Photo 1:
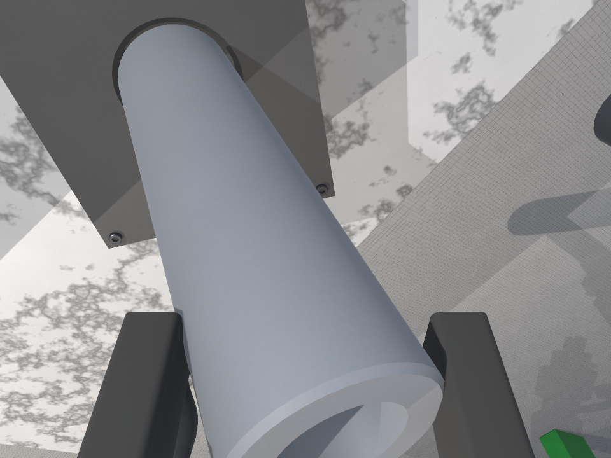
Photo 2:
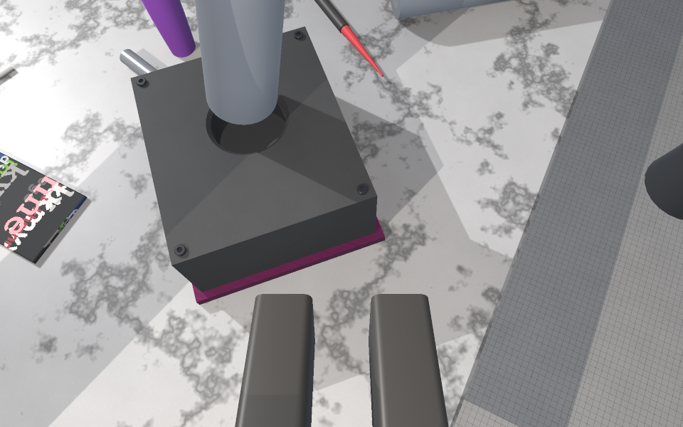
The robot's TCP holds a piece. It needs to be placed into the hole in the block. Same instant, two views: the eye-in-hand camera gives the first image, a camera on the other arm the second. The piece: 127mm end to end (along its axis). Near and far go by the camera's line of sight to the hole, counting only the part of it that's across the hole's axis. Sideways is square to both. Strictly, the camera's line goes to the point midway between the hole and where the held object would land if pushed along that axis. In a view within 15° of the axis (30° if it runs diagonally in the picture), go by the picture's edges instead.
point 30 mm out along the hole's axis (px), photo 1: [177, 127]
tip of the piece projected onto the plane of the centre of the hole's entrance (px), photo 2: [246, 109]
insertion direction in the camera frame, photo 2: [0.04, 0.41, 0.91]
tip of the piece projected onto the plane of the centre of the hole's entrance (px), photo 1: [177, 66]
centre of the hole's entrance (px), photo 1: [179, 82]
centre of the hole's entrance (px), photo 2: [247, 118]
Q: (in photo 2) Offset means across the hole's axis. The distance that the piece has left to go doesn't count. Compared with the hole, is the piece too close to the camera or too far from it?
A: Too far
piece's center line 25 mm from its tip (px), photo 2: [241, 61]
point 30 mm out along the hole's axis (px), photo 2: [233, 81]
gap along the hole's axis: 11 mm
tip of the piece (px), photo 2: [242, 95]
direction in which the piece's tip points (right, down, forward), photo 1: [-0.37, -0.62, 0.69]
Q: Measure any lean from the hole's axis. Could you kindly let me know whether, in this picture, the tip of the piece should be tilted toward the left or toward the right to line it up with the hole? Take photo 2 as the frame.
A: The tip should be tilted toward the right.
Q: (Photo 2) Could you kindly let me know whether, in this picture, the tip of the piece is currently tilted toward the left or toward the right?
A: The tip is tilted toward the left.
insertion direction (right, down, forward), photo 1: [-0.17, -0.66, 0.73]
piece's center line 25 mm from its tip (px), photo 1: [192, 117]
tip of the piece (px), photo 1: [176, 81]
